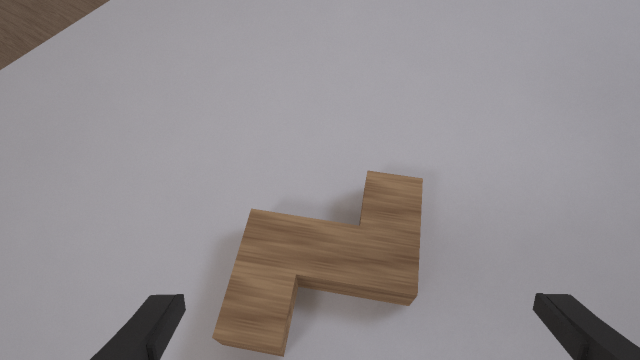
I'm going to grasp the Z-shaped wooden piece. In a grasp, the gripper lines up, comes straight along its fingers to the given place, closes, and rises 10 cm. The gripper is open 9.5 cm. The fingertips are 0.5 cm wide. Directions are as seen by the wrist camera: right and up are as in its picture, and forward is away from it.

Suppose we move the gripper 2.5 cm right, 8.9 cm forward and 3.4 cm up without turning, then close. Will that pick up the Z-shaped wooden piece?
Yes
